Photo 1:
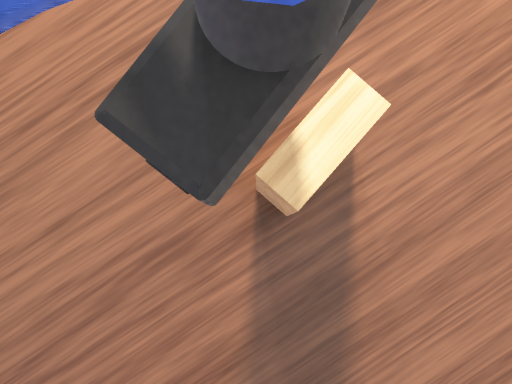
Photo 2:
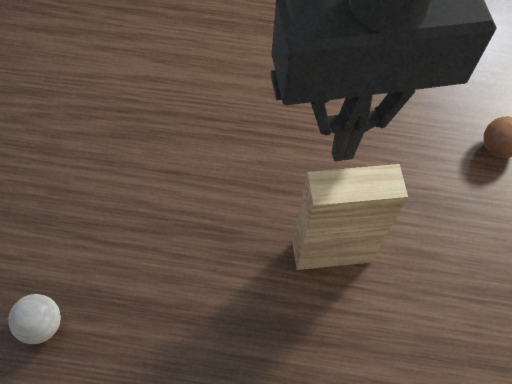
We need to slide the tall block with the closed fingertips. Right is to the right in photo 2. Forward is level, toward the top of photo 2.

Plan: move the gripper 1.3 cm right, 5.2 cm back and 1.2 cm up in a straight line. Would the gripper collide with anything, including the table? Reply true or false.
true
